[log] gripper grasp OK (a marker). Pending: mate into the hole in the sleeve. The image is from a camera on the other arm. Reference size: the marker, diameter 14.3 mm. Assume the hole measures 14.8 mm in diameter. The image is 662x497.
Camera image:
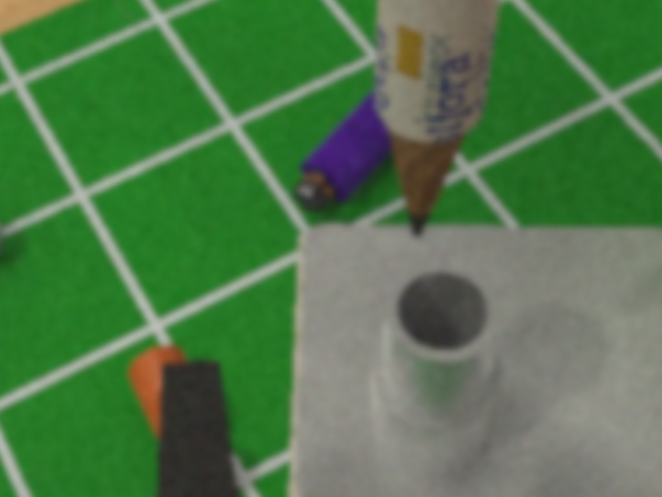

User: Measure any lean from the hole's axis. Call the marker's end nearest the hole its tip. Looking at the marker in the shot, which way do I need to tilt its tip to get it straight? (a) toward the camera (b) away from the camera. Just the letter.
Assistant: b
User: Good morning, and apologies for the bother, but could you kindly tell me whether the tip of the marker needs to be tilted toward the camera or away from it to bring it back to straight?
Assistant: Away
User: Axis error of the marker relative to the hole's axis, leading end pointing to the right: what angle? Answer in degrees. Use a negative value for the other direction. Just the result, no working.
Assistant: -1
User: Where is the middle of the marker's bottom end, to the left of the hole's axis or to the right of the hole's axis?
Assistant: Left
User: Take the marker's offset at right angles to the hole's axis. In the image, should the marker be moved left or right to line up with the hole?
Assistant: Right
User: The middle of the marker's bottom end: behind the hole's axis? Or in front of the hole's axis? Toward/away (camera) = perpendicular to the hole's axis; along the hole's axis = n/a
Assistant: In front
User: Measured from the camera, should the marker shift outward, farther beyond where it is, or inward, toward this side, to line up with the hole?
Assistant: Outward
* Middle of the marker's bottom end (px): [417, 233]
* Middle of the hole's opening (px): [442, 310]
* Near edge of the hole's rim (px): [439, 350]
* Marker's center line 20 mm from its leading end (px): [424, 151]
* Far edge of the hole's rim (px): [445, 272]
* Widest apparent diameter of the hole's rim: 91 px
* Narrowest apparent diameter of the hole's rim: 78 px
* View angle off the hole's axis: 30°
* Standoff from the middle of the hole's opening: 26.4 mm
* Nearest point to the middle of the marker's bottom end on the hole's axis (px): [450, 222]
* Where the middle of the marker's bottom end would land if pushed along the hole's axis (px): [412, 320]
